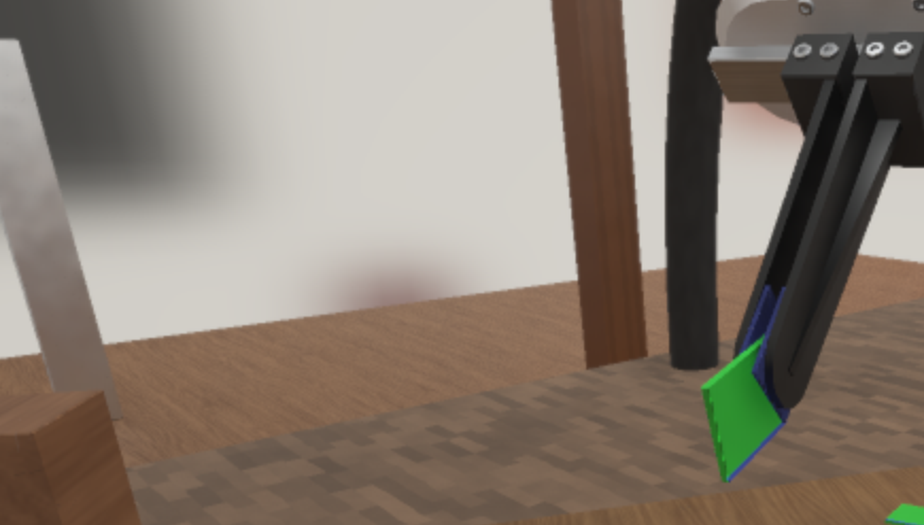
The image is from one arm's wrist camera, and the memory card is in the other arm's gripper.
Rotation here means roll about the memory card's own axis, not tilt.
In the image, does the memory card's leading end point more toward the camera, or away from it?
Toward
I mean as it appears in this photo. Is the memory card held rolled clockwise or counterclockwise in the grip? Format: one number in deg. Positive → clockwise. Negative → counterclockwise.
-4
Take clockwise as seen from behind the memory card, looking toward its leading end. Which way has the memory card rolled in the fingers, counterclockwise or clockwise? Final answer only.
Clockwise
